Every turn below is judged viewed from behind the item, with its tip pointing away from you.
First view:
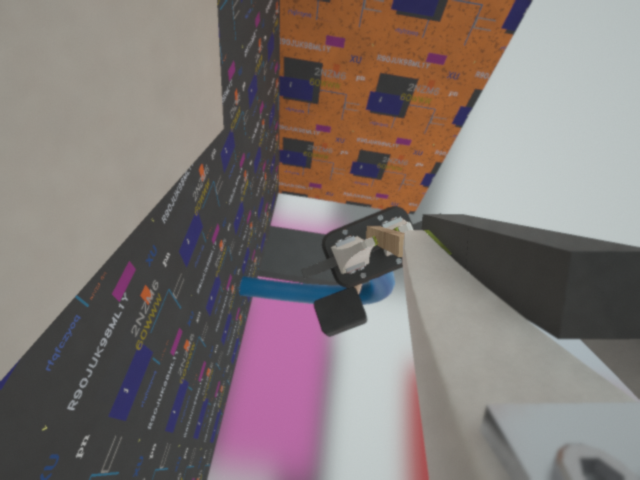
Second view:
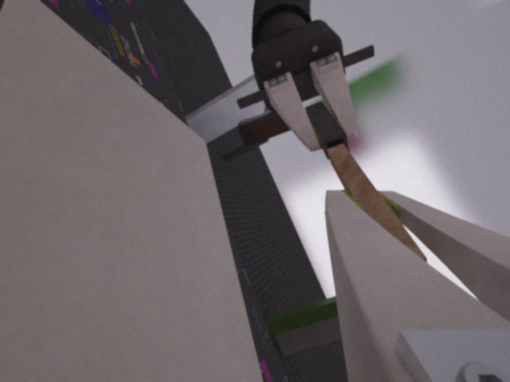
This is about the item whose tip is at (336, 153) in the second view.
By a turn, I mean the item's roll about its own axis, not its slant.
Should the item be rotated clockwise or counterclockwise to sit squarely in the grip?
clockwise
